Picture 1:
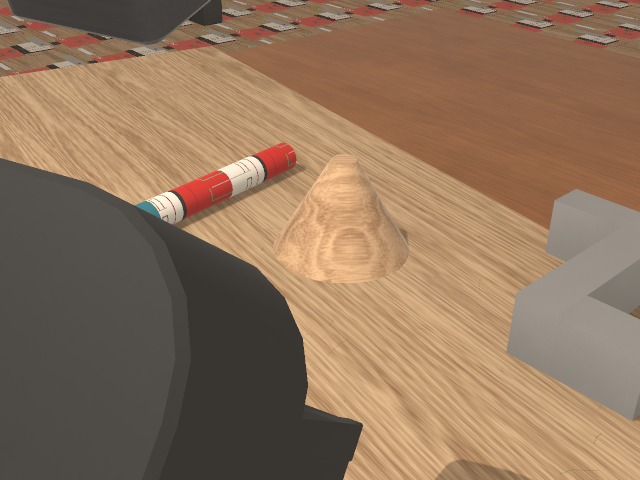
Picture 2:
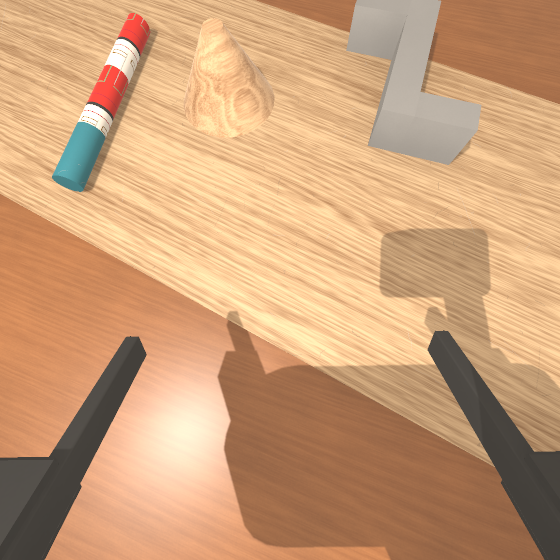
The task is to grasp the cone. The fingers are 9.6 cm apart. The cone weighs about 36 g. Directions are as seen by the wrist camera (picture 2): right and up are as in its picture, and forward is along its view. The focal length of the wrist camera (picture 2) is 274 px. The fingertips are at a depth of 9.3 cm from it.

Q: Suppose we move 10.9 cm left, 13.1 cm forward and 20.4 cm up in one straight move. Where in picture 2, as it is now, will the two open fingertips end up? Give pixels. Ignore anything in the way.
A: (89, 56) and (206, 52)

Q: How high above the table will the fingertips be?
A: -1.0 cm

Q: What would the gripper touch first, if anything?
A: The marker

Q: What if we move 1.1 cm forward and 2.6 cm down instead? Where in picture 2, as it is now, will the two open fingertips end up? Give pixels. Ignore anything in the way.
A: (159, 406) and (412, 402)

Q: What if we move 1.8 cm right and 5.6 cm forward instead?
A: (227, 319) and (405, 316)

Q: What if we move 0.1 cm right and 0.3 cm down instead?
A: (147, 351) and (431, 346)

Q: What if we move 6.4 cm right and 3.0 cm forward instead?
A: (319, 328) and (536, 324)
